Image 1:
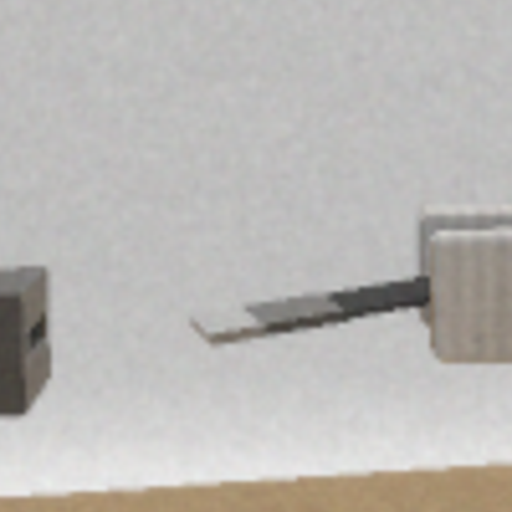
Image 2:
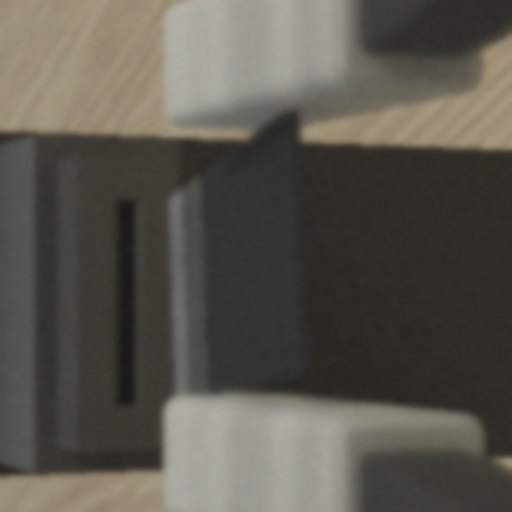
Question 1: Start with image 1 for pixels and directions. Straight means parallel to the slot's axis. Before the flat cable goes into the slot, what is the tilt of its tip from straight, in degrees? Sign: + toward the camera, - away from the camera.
+6°
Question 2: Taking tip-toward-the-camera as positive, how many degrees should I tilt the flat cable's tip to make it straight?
-6 degrees
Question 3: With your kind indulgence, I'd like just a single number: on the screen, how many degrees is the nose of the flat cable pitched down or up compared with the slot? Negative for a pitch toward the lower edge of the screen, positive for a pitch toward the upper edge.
-9°
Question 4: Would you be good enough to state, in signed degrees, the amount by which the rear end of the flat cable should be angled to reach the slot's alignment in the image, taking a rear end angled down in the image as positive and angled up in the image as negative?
+9°
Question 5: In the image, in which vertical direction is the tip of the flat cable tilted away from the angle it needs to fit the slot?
Down
